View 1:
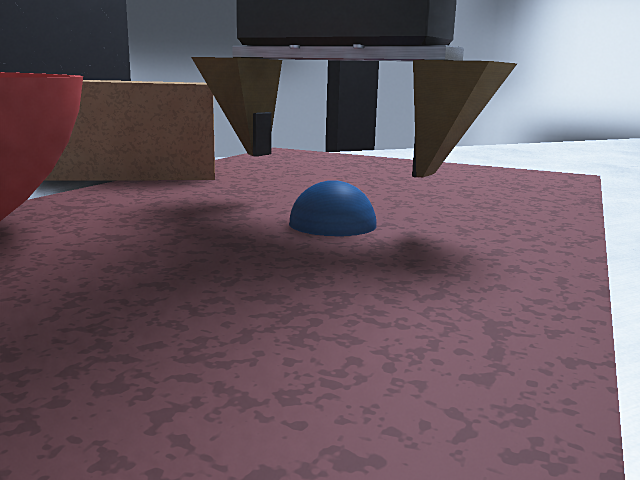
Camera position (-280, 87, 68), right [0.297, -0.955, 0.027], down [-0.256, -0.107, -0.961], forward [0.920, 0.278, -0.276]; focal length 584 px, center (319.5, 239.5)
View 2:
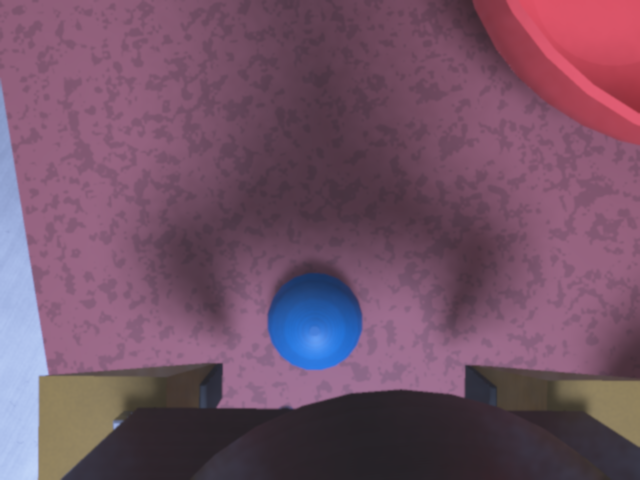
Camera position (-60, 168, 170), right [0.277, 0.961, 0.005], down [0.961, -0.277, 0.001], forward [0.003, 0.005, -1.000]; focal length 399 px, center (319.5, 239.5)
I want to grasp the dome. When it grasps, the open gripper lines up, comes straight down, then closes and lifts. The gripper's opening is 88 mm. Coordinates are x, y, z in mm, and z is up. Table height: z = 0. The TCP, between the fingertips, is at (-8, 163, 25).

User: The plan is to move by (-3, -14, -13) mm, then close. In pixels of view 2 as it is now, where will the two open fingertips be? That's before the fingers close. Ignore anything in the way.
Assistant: (194, 371) and (416, 373)

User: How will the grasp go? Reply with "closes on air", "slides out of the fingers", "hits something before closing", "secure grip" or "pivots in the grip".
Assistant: slides out of the fingers

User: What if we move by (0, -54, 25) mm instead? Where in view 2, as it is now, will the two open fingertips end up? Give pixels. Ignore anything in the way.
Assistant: (31, 459) and (324, 461)
